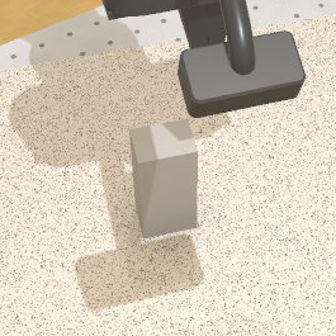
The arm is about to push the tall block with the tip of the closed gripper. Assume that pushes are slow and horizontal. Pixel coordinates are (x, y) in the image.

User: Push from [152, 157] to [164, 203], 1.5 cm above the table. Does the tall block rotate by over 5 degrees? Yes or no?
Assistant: No
